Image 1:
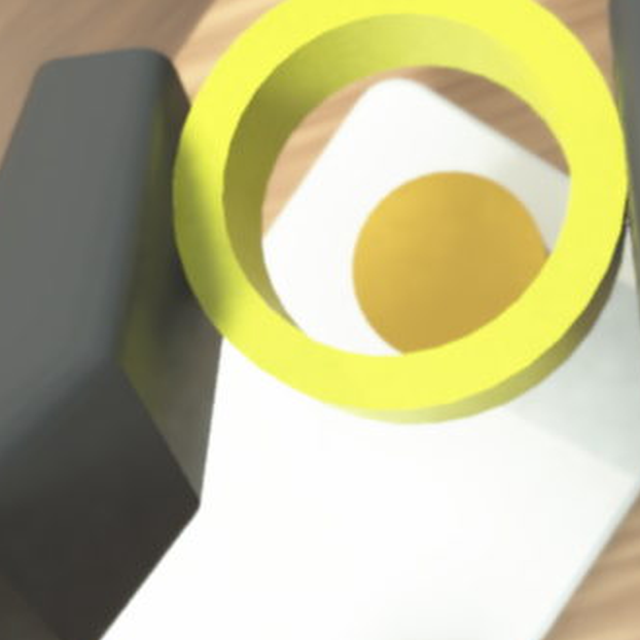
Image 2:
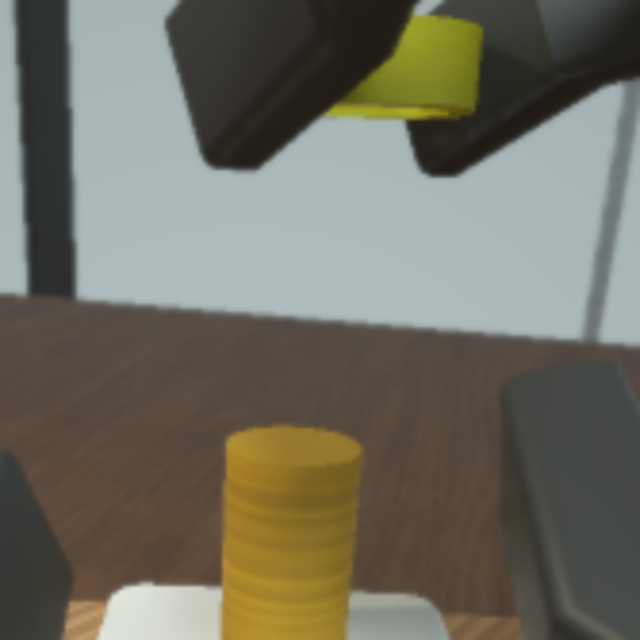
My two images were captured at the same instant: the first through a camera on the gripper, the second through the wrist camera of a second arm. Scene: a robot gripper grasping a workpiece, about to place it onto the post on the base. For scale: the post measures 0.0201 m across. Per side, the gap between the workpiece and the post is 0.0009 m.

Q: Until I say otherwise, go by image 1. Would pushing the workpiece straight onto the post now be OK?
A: No. Tilt the workpiece's top 3 degrees down in the image, pivoting on its lower end. Shift the workpiece 4.7 mm left and 4.1 mm up in the image. Then guide it straight on.
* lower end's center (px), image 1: [416, 216]
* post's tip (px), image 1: [447, 266]
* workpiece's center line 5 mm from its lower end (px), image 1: [404, 197]
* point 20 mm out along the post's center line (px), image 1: [412, 228]
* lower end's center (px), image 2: [362, 112]
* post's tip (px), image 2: [294, 445]
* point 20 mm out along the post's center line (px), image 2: [302, 306]
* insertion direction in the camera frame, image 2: [-0.04, 0.91, 0.41]
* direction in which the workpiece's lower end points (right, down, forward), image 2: [-0.02, 0.93, 0.37]
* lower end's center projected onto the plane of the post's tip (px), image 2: [336, 448]
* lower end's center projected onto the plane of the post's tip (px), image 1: [493, 305]
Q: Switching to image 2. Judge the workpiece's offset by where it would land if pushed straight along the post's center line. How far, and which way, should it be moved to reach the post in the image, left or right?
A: 6.2 mm left
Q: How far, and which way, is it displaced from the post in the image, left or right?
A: 6.2 mm right
